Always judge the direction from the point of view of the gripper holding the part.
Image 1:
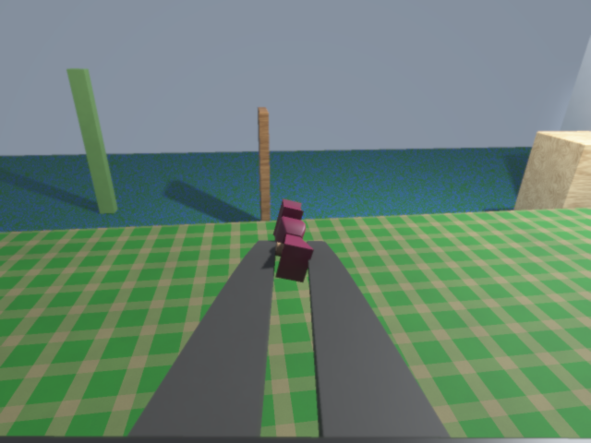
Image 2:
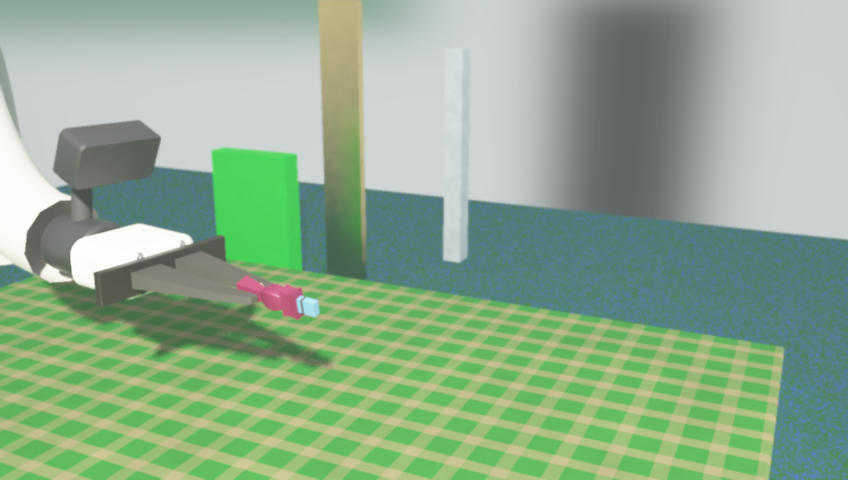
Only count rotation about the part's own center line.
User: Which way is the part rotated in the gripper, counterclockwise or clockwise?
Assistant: Clockwise
